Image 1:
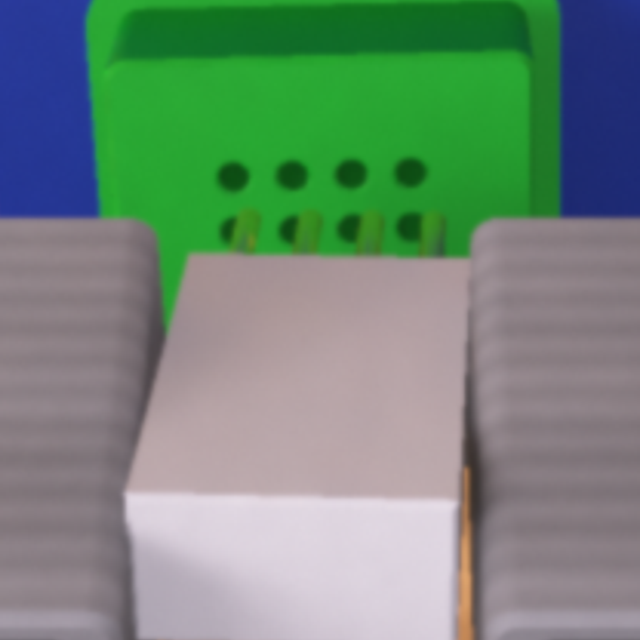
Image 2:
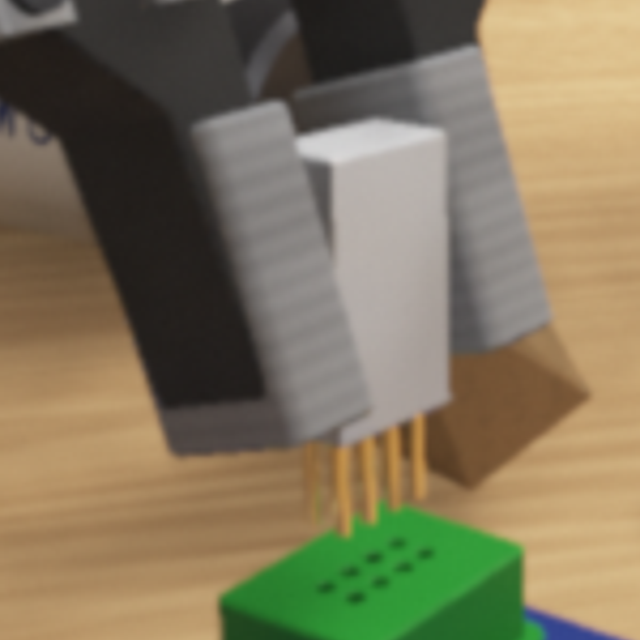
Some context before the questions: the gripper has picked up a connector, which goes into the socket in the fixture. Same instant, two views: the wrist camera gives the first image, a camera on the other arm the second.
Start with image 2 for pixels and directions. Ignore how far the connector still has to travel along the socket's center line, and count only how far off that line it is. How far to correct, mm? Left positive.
-0.7 mm
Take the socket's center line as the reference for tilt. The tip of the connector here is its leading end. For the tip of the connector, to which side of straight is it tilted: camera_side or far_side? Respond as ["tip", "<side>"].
["tip", "camera_side"]
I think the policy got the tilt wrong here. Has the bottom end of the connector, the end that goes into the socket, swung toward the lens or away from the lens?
toward
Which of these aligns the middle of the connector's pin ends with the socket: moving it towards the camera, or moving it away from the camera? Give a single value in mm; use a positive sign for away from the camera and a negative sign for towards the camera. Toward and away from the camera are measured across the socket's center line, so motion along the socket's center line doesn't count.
0.9
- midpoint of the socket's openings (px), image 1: (323, 204)
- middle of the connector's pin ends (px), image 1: (341, 248)
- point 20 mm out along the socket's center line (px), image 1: (315, 346)
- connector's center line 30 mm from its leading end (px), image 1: (301, 521)
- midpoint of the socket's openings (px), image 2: (375, 569)
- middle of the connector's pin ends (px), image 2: (366, 509)
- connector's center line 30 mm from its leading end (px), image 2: (356, 192)
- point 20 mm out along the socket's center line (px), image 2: (370, 374)
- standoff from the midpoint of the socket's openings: 6.8 mm
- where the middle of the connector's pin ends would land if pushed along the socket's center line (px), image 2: (368, 574)
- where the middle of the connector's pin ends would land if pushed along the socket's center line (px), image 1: (343, 203)
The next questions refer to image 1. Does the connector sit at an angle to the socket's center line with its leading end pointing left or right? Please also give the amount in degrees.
right, 3°
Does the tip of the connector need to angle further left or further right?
Further left
